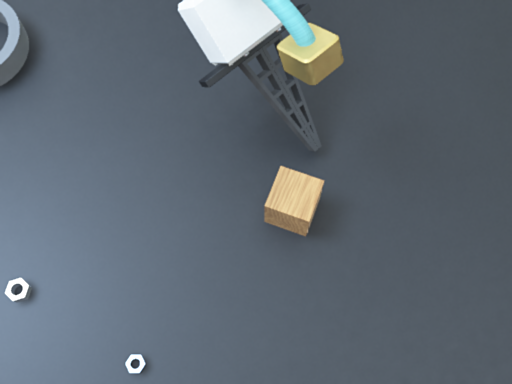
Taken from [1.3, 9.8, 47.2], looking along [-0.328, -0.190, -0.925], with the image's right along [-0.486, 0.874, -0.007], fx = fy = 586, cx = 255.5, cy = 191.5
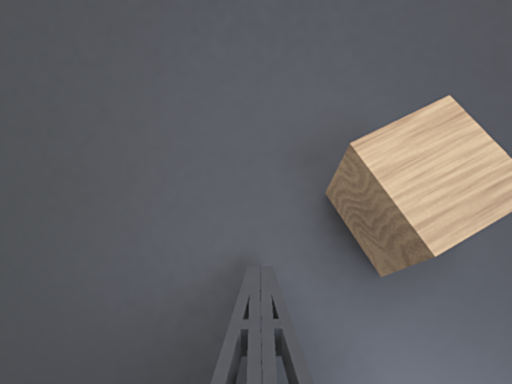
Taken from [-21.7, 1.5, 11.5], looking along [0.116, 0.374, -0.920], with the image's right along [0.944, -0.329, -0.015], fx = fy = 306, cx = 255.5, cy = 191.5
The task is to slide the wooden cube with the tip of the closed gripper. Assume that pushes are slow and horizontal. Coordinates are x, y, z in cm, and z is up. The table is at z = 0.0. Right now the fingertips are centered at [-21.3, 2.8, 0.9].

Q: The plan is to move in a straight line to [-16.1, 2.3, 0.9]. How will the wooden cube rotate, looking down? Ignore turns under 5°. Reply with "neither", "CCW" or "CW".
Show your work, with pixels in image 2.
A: The push goes from [260, 278] to [403, 240].
In image 2, it goes mostly right.
The center of mass is at [412, 192]. Projected to the push's height, it's at [400, 203].
The push's line passes below the center of mass.
Pushing right, below the center of mass, turns it counterclockwise.
Answer: CCW
